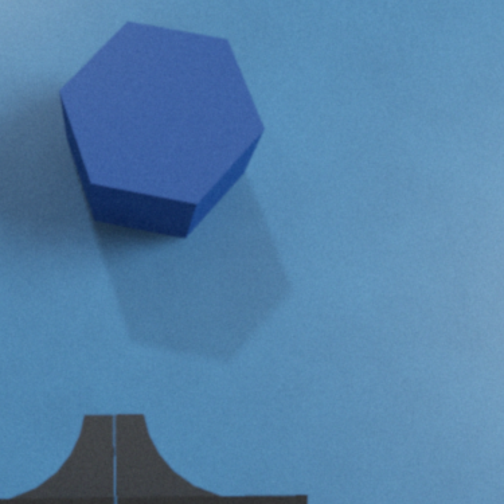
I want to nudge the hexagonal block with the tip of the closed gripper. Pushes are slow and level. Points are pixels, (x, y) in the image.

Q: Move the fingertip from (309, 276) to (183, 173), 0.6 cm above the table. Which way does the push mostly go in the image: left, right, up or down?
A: left

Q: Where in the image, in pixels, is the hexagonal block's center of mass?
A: (157, 134)

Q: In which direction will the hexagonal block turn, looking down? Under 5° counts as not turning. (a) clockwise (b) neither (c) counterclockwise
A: b
